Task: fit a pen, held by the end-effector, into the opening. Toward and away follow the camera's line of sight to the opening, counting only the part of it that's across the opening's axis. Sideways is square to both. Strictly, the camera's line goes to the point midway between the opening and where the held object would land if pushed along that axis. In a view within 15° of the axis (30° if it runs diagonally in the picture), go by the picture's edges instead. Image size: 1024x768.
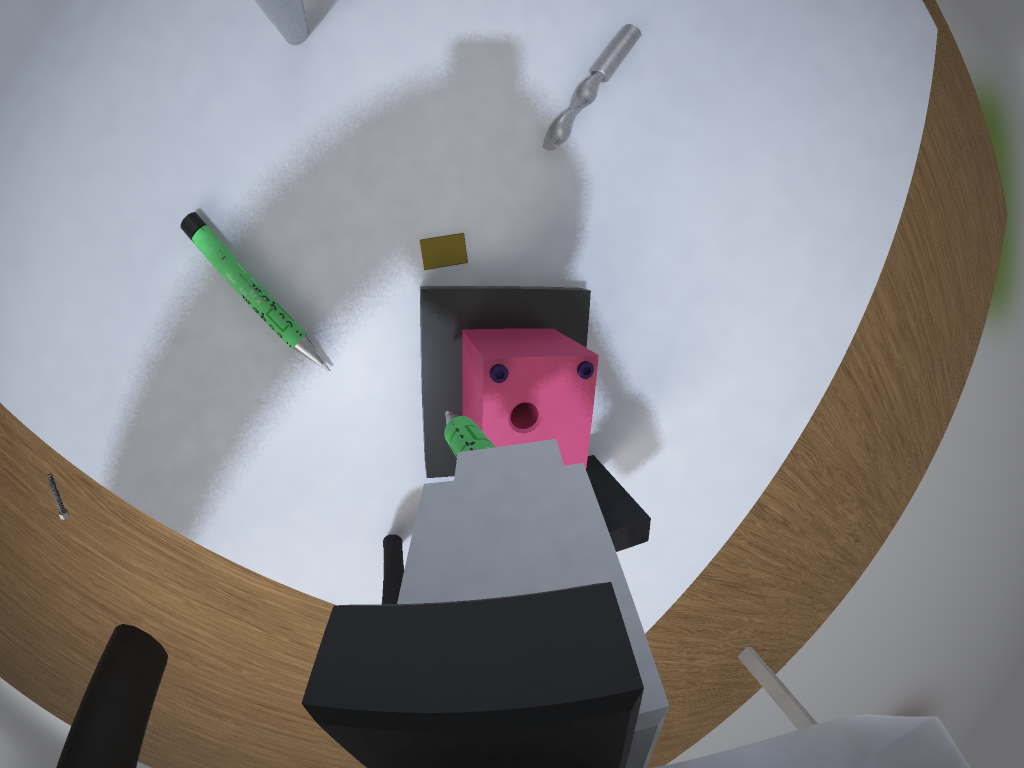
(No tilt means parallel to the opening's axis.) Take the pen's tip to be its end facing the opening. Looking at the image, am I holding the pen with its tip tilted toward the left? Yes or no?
Yes

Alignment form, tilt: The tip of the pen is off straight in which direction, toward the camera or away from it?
The tip is off straight by 1.8° away from the camera.

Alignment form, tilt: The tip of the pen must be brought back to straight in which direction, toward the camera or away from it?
The tip must be brought back 1.8° toward the camera.

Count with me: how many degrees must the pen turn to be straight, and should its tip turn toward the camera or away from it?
1.8 degrees, toward the camera.

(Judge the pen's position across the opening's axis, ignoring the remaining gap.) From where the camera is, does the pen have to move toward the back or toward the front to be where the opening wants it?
back

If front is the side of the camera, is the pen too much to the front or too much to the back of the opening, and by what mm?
Too much to the front, 16.7 mm.

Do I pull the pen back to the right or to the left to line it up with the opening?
right
